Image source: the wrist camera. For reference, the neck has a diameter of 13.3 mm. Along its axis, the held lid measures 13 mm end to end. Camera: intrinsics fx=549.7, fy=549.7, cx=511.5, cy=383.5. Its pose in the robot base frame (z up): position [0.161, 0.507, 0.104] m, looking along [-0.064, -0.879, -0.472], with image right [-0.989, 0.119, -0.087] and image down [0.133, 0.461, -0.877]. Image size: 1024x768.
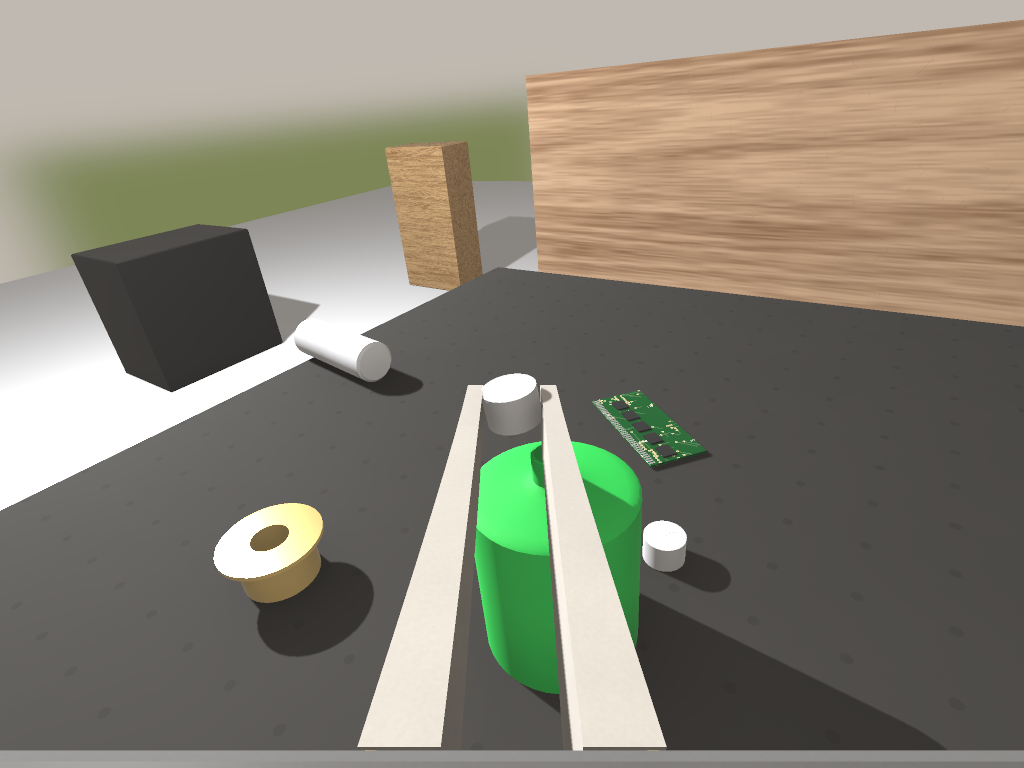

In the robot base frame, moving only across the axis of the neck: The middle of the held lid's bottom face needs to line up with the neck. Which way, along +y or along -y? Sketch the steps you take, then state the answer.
Move right ≈ 10.6 mm, along [-0.99, 0.11, 0.00]
Move farther from the camera ≈ -6.2 mm, along [-0.11, -0.99, 0.00]
y: 10.6 × 0.11 + -6.2 × -0.99 = 7.3 mm
Answer: +y
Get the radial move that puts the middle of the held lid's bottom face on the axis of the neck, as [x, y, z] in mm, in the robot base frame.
[-9.9, 7.3, 0.0]
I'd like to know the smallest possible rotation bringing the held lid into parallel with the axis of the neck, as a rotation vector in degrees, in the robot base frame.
[-1, -6, 0]
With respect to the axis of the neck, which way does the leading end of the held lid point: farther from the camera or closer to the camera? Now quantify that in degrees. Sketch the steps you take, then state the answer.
Leading end at (515, 420)
10 mm back along its center line: (509, 394)
If it were straight, that would be at (513, 394)
The difference has a component of 0.0 px closer to the camera
At about 1.5 px/mm, that's 0.0 / 1.5 = 0.0 mm
Its upper end leans asin(0.0 / 10) = 0° that way
Answer: 0°
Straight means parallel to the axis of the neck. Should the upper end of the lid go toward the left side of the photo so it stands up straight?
No
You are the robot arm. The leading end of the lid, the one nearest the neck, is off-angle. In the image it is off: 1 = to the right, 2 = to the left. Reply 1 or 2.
1
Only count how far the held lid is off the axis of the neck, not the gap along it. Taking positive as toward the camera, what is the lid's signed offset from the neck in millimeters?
-6.2 mm
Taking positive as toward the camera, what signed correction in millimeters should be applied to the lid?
+6.2 mm
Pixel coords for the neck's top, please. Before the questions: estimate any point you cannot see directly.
(550, 452)
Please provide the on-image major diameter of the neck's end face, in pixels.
40 px
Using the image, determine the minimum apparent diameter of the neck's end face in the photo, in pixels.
23 px
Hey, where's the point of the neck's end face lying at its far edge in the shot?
(548, 441)
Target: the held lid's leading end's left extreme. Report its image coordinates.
(488, 424)
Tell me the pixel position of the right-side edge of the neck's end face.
(569, 450)
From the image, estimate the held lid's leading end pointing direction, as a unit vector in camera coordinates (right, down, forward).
[0.19, 0.86, 0.47]
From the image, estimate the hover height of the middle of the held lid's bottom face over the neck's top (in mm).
9.8 mm
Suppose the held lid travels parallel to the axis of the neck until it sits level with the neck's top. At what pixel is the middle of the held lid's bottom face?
(518, 444)
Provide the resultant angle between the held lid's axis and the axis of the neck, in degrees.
6°
